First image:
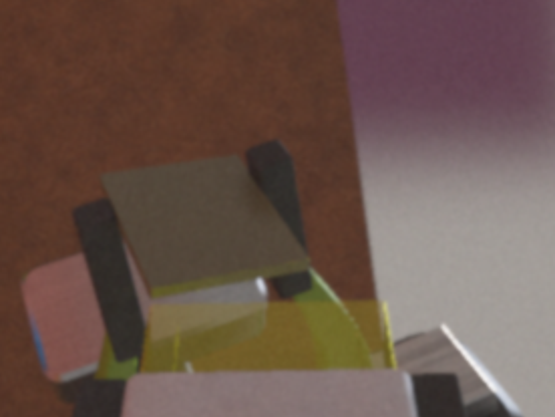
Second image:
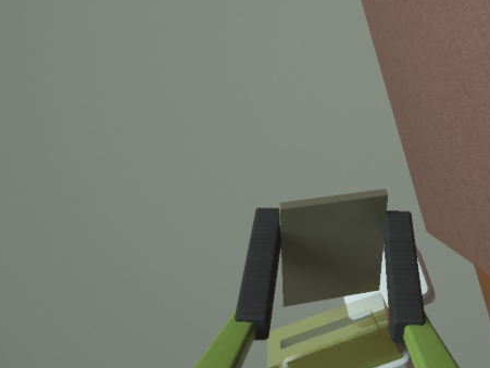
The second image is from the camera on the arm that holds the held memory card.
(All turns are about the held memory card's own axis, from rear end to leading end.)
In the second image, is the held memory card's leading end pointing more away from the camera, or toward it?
away
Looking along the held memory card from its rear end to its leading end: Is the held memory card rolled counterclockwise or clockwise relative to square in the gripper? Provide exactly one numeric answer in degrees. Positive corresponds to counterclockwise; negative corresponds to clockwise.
12.4
